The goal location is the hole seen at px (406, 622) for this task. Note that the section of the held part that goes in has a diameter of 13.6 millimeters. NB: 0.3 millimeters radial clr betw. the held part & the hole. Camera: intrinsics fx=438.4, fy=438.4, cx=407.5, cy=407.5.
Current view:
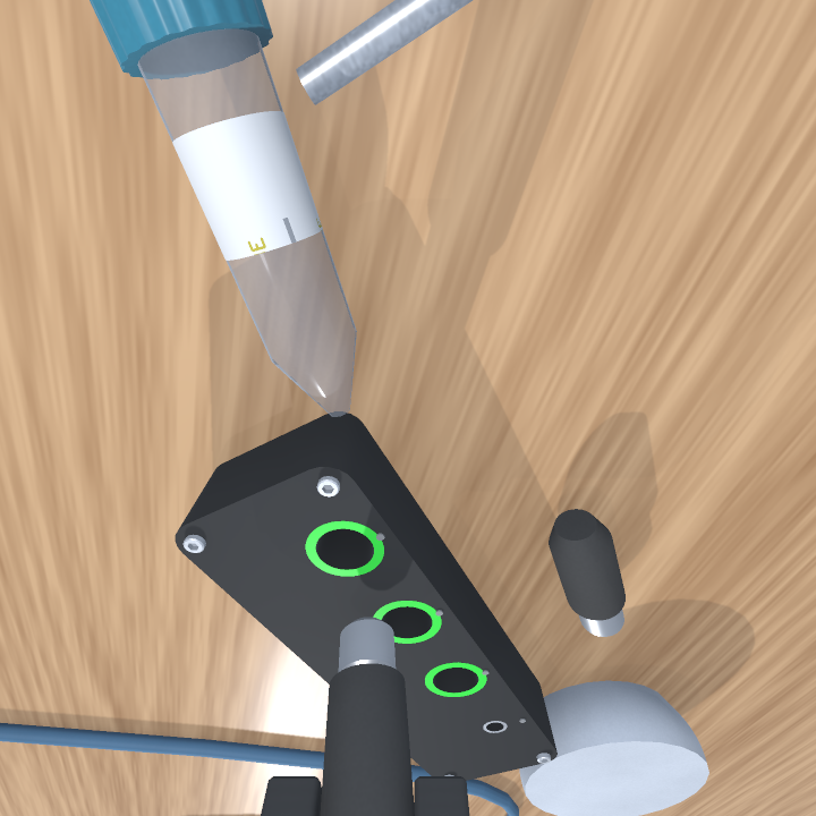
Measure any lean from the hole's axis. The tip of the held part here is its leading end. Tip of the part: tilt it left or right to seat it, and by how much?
Right by 5°

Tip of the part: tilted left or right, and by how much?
Left by 5°

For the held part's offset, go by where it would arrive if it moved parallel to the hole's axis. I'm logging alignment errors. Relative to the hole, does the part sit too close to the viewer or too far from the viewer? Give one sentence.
It sits too close to the viewer.

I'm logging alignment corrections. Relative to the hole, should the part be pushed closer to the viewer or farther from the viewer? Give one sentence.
It should be pushed farther from the viewer.

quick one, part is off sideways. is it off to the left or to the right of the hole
to the left

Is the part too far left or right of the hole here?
left
